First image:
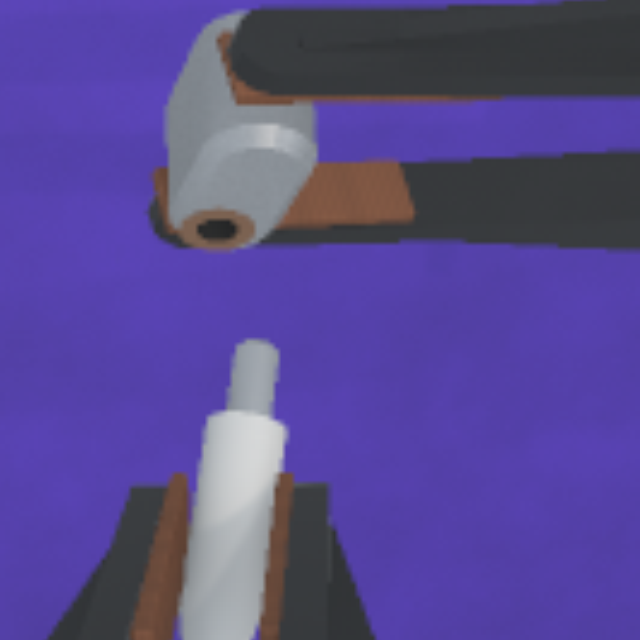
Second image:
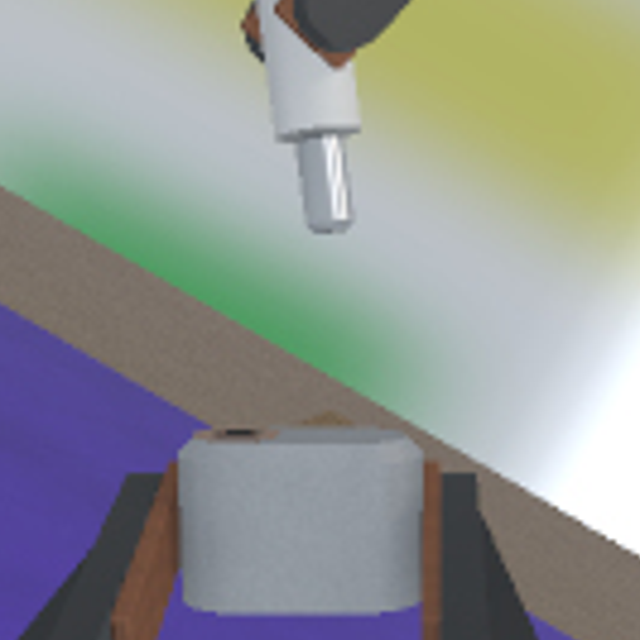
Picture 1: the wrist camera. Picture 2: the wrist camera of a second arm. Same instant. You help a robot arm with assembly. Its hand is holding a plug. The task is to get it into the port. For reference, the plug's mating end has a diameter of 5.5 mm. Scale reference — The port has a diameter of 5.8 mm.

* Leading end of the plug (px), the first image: (258, 345)
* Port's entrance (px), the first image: (217, 230)
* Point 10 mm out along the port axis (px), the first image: (220, 294)
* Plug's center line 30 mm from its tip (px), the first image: (225, 573)
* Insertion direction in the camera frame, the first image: [-0.06, -0.93, 0.36]
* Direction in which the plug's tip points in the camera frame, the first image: [0.12, -0.95, 0.29]
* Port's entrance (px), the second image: (237, 434)
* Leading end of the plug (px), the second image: (331, 231)
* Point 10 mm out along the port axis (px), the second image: (234, 349)
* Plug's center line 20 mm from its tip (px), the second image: (307, 54)
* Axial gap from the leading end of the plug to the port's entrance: 24 mm
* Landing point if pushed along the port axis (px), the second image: (334, 435)
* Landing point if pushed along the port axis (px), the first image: (250, 185)
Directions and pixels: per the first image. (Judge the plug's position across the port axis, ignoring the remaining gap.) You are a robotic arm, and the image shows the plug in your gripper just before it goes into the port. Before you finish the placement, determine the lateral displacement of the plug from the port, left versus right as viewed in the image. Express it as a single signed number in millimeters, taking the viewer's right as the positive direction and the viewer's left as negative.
+5 mm
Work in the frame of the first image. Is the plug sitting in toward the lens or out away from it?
in
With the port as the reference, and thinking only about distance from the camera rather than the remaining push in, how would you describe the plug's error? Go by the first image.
Closer to the camera than the target
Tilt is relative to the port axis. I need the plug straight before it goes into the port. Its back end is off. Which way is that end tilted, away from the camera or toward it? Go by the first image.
Away from the camera.
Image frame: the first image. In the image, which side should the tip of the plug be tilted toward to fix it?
Left
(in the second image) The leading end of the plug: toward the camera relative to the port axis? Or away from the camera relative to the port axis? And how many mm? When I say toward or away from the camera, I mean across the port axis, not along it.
Toward, 2 mm
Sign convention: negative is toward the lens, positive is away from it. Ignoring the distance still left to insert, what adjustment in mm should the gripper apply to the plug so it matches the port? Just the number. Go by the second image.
2
